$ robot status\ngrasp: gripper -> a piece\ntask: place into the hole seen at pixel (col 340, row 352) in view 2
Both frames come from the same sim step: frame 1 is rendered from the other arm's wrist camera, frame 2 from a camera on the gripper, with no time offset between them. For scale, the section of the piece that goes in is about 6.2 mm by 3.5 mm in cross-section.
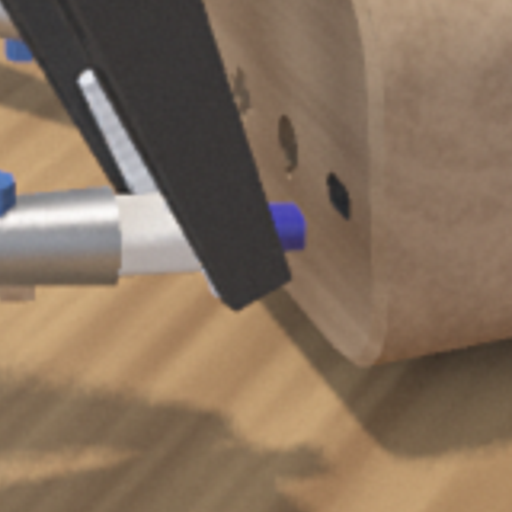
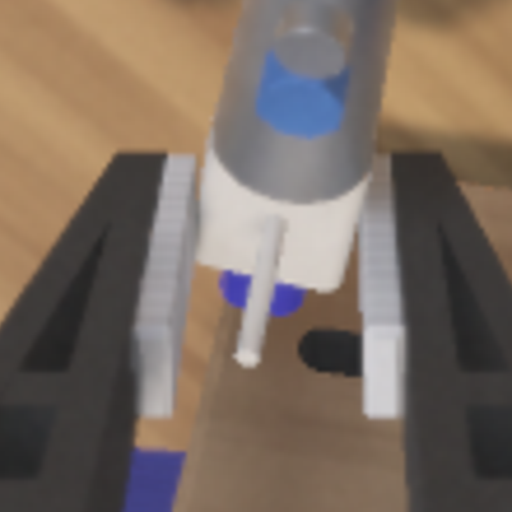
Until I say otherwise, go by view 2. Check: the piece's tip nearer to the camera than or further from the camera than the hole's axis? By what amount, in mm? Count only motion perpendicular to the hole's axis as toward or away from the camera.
0.1 mm further
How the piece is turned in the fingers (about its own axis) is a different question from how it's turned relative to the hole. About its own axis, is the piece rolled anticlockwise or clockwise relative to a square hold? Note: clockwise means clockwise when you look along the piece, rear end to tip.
Clockwise
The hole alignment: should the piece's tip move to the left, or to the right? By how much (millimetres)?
6.0 mm right
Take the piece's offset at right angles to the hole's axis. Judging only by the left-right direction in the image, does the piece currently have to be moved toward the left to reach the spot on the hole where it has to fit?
No
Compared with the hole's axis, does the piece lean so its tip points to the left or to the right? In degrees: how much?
5.4° left
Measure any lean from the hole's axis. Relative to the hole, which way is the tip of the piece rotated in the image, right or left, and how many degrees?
Left, 5.4 degrees
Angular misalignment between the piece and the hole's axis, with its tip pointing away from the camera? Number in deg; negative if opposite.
6.0
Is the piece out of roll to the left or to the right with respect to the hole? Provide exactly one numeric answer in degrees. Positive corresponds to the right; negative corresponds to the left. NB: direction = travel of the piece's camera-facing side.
0.4
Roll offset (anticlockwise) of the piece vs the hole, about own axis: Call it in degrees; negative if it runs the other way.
0.4
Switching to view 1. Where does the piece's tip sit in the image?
(298, 226)
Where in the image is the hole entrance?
(338, 196)
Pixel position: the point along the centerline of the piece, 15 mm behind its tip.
(140, 234)
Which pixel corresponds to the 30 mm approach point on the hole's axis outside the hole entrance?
(35, 251)
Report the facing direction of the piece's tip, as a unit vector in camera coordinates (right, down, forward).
[0.96, -0.02, 0.27]
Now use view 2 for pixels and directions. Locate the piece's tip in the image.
(261, 290)
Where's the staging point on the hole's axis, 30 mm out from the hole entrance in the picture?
(366, 59)
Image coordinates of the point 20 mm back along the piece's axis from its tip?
(296, 121)
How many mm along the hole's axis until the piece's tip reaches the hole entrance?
6.3 mm
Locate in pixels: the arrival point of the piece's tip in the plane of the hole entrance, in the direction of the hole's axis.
(259, 345)
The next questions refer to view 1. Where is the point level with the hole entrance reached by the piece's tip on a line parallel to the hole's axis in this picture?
(361, 215)
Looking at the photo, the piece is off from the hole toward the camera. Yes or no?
Yes
